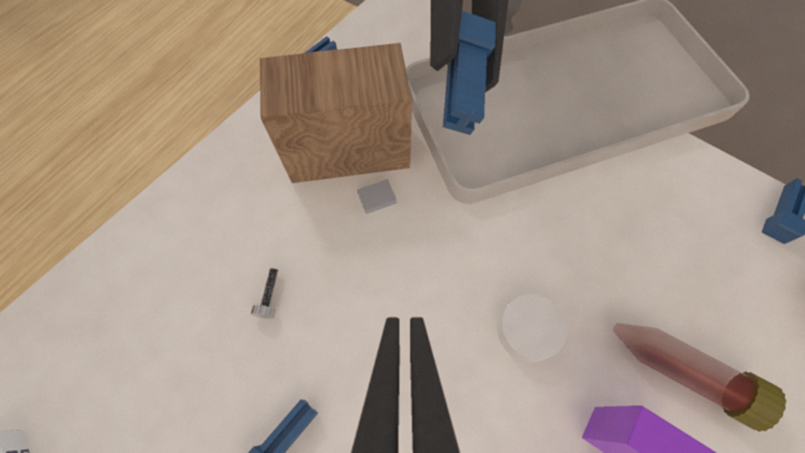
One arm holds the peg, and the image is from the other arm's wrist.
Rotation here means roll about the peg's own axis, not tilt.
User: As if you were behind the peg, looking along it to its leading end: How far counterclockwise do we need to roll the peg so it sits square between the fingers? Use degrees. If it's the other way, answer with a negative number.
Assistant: 19
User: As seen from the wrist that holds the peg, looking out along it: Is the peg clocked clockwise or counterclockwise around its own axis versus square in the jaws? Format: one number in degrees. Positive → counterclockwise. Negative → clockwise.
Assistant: -19
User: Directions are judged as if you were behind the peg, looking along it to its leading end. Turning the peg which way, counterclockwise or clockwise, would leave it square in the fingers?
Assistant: Counterclockwise
